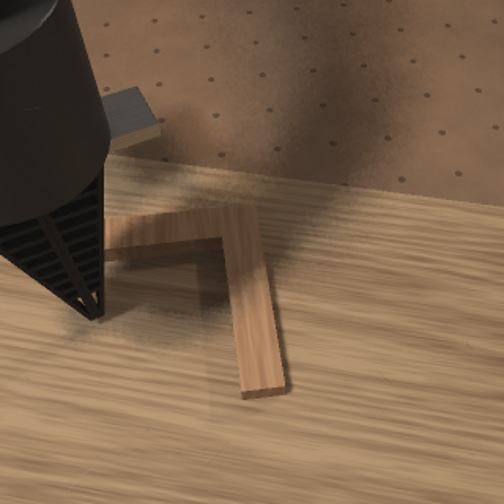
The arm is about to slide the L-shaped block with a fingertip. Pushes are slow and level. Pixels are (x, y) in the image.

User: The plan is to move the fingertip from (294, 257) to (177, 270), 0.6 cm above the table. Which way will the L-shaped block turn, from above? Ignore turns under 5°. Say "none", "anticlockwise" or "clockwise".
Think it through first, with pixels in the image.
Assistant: In the image, it goes mostly left.
The center of mass is at (200, 268).
The push's line passes through the center of mass.
Pushing left, through the center of mass, slides it with almost no turn.
Answer: none
